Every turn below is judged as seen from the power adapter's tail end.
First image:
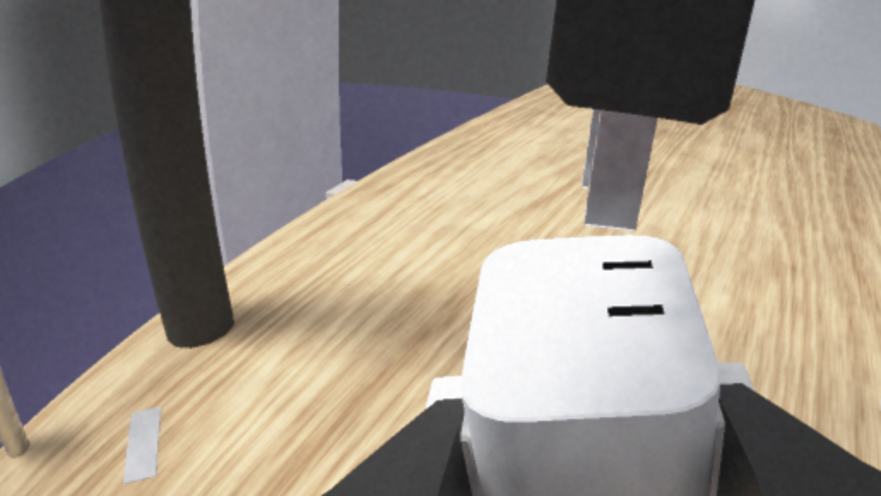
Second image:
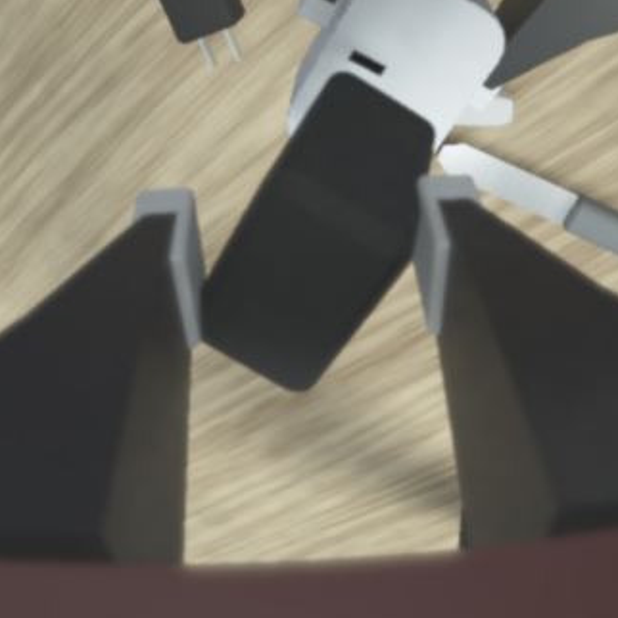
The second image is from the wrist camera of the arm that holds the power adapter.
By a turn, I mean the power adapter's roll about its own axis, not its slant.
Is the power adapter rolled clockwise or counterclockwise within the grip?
Clockwise
